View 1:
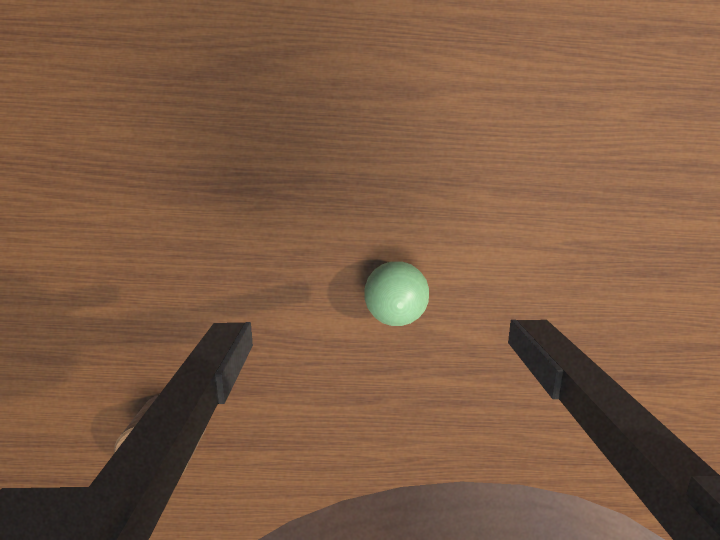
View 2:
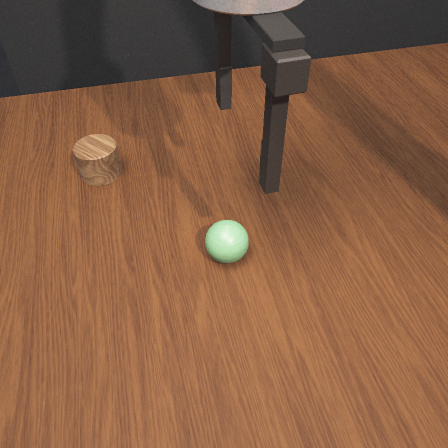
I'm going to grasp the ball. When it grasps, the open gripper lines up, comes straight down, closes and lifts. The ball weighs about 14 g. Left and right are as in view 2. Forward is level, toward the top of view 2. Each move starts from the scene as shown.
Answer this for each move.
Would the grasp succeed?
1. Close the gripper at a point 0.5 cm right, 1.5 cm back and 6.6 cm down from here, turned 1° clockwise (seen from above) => No.
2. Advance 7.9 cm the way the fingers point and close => No.
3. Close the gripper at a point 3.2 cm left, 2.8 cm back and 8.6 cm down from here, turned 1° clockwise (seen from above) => No.
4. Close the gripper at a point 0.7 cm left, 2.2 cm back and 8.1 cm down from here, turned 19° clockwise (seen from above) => Yes.
